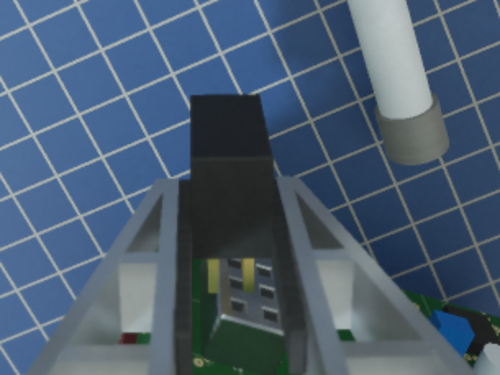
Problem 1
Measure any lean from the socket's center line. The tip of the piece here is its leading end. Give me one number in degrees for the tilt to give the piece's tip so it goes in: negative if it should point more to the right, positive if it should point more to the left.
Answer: +18.7°
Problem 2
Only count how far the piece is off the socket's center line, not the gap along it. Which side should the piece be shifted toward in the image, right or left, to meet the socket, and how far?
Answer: Right, 4.4 mm
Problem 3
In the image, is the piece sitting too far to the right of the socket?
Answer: No
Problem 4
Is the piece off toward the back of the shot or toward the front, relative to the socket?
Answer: Toward the front
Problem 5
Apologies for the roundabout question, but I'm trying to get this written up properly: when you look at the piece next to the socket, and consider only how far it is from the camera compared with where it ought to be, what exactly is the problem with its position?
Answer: It's too close to the camera
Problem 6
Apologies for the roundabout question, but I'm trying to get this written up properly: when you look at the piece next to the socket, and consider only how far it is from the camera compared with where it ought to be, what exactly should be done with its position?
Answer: Move it farther from the camera
